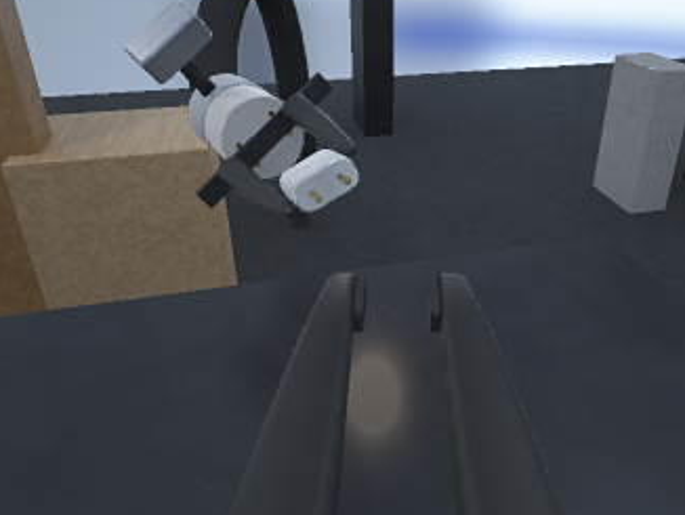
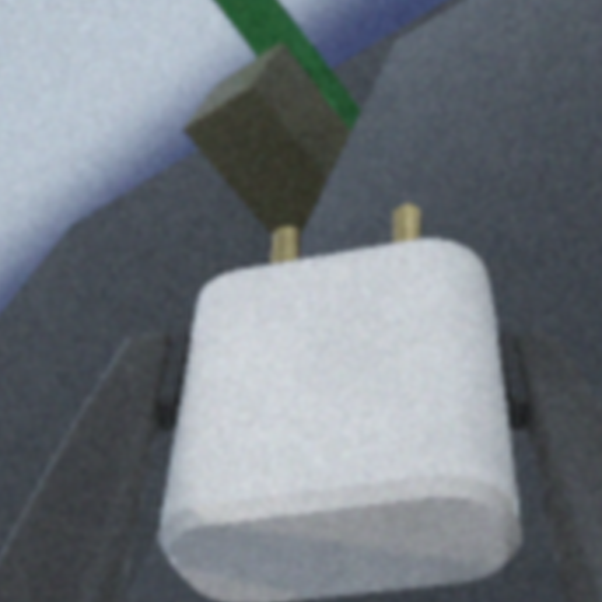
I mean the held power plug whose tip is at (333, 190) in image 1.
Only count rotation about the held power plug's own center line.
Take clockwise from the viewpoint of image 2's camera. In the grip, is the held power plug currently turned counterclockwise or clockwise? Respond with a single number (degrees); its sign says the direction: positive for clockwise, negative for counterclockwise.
-14
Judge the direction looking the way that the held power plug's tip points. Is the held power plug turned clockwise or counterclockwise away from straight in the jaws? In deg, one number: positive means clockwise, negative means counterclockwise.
-14
